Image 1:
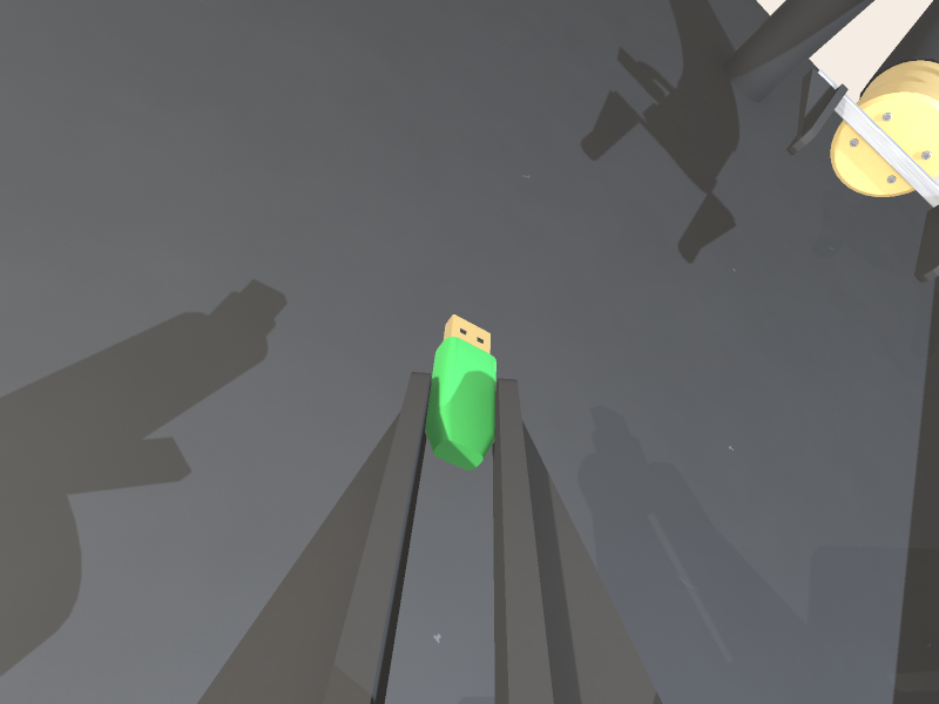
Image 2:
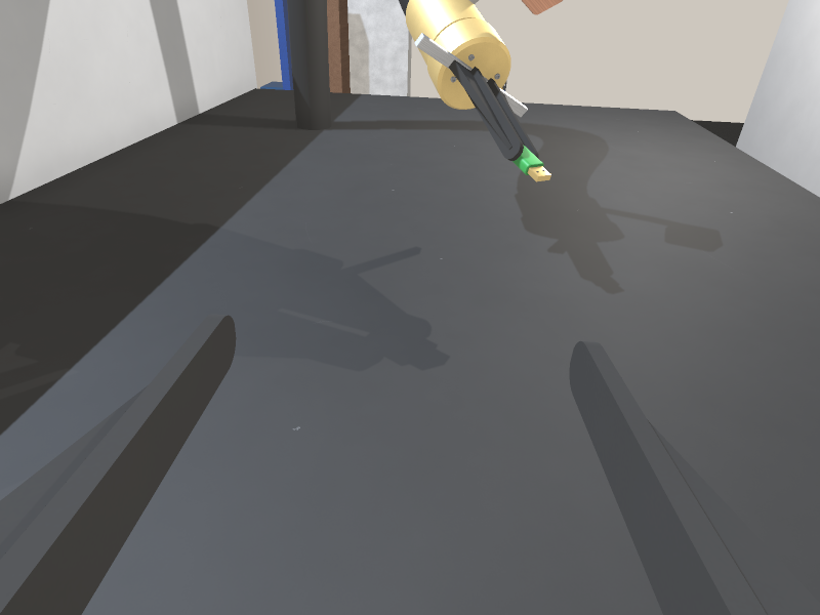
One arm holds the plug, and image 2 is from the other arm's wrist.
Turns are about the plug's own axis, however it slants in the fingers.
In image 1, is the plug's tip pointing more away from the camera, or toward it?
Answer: Away

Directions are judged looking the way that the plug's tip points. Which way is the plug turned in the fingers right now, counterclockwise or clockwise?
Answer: Clockwise
